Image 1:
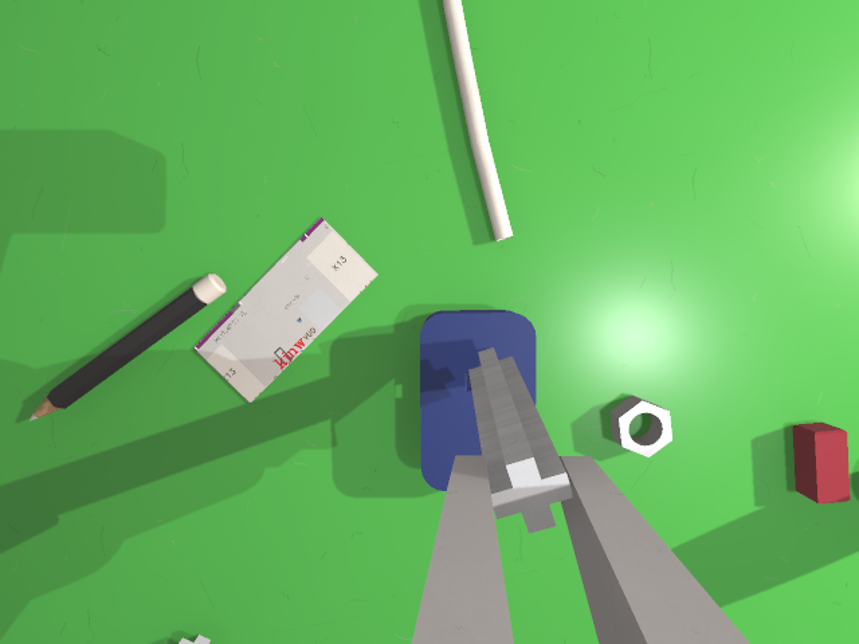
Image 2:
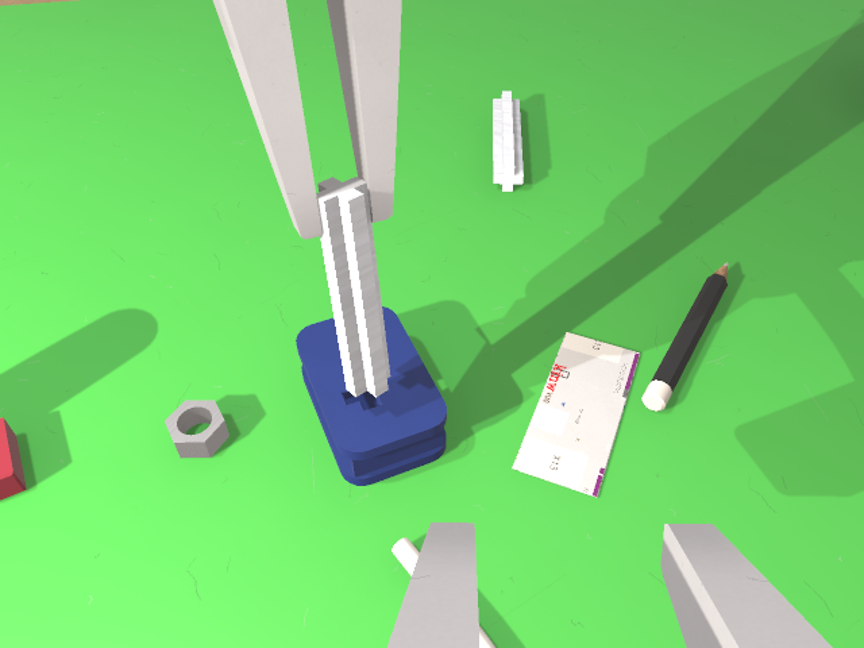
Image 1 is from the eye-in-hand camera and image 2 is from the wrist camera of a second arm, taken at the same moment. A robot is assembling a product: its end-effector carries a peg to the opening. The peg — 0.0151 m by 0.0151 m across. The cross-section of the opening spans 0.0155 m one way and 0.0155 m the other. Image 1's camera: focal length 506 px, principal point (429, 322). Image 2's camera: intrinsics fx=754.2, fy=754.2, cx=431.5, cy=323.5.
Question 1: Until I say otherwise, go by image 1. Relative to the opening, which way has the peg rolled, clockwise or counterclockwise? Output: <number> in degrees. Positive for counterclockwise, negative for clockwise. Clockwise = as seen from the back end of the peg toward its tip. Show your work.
Across its tip, its midline runs from (471, 377) to (514, 363)
Matched to the opening, that would run from (469, 370) to (515, 370)
So it's rolled about 18° counterclockwise
Final answer: +18
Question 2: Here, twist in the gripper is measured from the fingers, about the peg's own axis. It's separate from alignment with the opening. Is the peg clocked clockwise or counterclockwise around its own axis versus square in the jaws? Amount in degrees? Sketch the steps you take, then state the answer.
Across its tip, its midline runs from (471, 377) to (514, 363)
Square in the fingers, that would run from (469, 370) to (515, 370)
So it's rolled about 18° counterclockwise
Final answer: counterclockwise, 18°
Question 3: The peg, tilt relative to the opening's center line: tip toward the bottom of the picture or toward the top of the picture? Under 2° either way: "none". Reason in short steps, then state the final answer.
Tip at (492, 370)
50 mm back along its center line: (513, 436)
If it were straight, that would be at (515, 406)
The difference has a component of 31.5 px toward the bottom of the picture
At about 4.17 px/mm, that's 31.5 / 4.17 = 7.6 mm
Its back end leans asin(7.6 / 50) = 9° that way, so its tip points toward the top of the picture
Final answer: up
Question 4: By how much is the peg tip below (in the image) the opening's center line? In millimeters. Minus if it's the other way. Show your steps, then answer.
Tip at (492, 370), opening at (488, 382)
Gap along the axis ≈ 11.7 mm
Pushed straight in, it lands at (489, 365)
Its miss has a component of 17.1 px toward the top of the picture
Scale that way ≈ 2.78 px/mm
Offset = 17.1 / 2.78 = 6.2 mm
Final answer: -6.2
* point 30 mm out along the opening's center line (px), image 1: (498, 401)
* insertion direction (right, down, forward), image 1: [0.02, -0.07, 1.00]
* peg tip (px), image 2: (368, 382)
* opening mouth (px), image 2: (365, 391)
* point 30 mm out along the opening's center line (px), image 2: (359, 334)
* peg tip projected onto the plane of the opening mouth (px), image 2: (370, 403)
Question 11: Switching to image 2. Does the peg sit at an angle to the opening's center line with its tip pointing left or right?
right
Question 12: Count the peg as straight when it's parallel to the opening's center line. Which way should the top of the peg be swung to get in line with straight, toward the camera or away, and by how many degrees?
Toward the camera, 9°
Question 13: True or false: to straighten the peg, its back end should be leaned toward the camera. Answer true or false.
true
